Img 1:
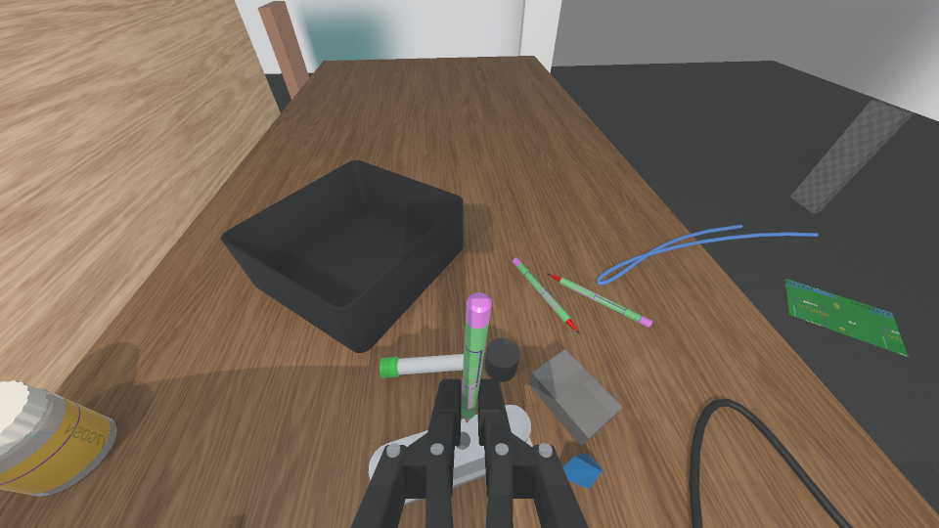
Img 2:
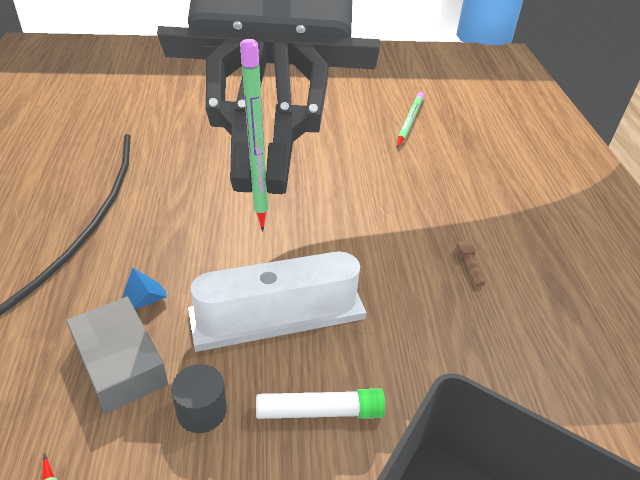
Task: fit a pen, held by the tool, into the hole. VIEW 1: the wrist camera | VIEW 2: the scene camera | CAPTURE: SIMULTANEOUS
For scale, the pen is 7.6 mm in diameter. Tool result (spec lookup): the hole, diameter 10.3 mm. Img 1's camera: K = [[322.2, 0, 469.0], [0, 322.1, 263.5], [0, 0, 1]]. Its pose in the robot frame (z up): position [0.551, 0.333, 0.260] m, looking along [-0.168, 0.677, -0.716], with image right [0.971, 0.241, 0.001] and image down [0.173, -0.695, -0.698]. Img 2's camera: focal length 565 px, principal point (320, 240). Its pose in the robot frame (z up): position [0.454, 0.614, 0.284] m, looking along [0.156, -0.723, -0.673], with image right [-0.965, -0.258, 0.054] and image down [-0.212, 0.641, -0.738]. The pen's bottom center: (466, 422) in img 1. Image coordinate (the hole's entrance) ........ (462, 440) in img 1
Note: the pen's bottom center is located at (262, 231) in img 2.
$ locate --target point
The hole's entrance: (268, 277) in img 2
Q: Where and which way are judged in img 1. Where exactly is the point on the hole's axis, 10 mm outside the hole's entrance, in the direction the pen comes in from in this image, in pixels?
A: (462, 435)

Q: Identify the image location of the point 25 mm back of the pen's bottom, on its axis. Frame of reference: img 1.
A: (468, 404)

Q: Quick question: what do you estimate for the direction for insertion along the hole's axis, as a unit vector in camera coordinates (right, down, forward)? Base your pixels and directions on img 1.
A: [0.00, 0.70, 0.72]

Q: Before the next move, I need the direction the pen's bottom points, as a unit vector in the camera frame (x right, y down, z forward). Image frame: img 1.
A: [-0.04, 0.70, 0.72]

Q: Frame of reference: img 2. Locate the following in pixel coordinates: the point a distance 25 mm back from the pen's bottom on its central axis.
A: (260, 195)

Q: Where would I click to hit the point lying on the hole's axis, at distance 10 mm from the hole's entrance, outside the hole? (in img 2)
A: (268, 266)

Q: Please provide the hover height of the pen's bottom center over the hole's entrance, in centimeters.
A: 3.6

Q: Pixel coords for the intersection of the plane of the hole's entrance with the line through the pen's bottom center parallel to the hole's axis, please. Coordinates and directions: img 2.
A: (263, 276)

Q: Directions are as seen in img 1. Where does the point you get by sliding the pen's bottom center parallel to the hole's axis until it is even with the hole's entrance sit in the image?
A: (467, 442)

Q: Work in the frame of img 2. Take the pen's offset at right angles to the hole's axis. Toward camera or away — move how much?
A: 1 mm toward the camera.

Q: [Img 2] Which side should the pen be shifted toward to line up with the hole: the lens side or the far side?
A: the lens side

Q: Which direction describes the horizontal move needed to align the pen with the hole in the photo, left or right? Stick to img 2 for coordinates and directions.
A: Right

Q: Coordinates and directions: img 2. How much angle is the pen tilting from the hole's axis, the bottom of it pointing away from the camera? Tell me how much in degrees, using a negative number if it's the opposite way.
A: 0

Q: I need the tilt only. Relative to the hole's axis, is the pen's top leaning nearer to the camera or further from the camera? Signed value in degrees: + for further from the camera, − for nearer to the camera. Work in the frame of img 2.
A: 0

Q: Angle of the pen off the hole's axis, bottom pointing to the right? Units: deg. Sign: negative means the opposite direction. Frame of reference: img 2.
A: 2

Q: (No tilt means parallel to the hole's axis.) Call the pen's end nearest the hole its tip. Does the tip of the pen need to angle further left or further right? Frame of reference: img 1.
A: Further right

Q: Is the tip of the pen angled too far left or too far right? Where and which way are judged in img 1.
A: Too far left
